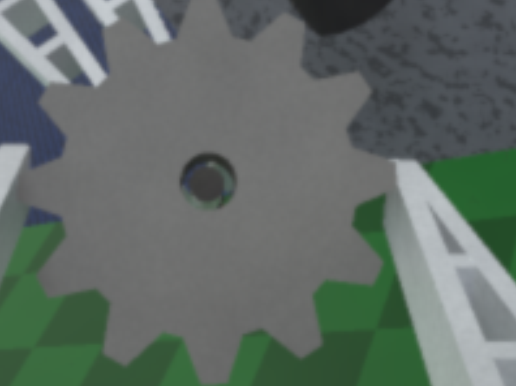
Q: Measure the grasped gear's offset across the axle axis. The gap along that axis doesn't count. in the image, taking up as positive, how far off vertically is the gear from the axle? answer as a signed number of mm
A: -1.3 mm
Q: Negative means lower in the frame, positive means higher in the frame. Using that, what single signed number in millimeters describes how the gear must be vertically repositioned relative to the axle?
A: +1.3 mm
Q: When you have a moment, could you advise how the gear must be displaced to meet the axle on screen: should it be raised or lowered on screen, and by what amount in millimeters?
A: Raised, 1.3 mm
